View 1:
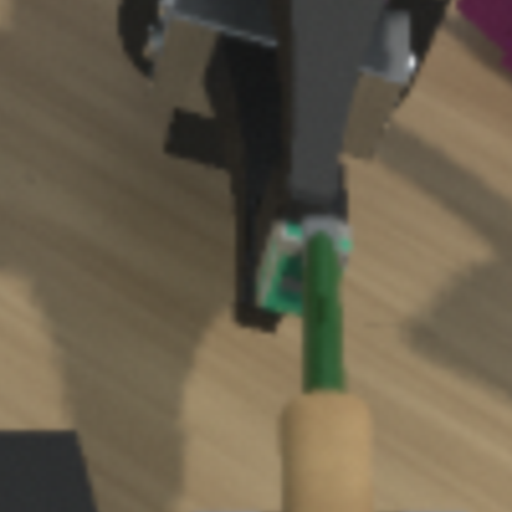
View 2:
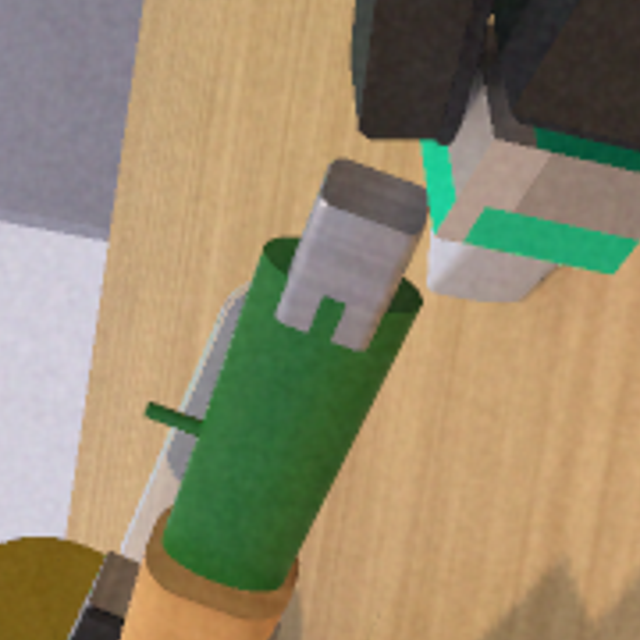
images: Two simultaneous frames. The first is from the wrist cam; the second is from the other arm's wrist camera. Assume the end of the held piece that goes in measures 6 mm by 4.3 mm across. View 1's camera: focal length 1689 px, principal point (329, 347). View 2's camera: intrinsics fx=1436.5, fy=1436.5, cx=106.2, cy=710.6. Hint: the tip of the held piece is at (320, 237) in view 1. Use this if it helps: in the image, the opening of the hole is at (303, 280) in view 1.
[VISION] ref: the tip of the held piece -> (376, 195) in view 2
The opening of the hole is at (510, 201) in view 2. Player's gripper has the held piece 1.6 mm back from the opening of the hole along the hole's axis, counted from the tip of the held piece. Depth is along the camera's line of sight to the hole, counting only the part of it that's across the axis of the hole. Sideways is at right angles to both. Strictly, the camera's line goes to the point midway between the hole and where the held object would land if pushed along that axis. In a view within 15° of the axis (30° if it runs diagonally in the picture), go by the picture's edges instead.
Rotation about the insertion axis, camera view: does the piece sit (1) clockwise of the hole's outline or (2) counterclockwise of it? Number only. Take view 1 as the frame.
2

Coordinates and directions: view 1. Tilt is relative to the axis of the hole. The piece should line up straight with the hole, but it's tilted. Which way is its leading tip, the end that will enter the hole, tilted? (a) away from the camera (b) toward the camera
b

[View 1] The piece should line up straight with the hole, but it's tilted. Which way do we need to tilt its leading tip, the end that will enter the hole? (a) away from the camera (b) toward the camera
a

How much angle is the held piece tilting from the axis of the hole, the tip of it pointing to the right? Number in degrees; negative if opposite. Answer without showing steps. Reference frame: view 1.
1

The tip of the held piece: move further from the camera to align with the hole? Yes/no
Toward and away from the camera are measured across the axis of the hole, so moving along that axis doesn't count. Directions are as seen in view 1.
yes

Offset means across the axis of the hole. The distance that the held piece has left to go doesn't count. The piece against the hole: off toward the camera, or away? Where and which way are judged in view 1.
toward the camera

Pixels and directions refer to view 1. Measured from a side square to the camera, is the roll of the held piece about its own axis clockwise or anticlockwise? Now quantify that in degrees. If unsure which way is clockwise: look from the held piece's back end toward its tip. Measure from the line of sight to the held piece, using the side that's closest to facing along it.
Can't tell exactly from this view: probably between 24° clockwise and 4° anticlockwise. A closer look or another angle would help.
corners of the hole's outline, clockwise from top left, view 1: (291, 250), (332, 261), (315, 309), (273, 298)
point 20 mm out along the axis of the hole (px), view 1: (306, 376)
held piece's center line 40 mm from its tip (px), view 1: (326, 475)
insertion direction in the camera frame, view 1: [-0.03, -0.55, 0.83]
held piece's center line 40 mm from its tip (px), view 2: (205, 601)
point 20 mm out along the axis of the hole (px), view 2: (358, 432)
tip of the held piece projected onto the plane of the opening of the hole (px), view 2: (389, 172)
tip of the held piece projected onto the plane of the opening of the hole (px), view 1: (319, 230)

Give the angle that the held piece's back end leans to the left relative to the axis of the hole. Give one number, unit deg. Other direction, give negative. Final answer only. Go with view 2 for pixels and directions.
-5

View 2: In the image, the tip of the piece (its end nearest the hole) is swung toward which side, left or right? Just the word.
left
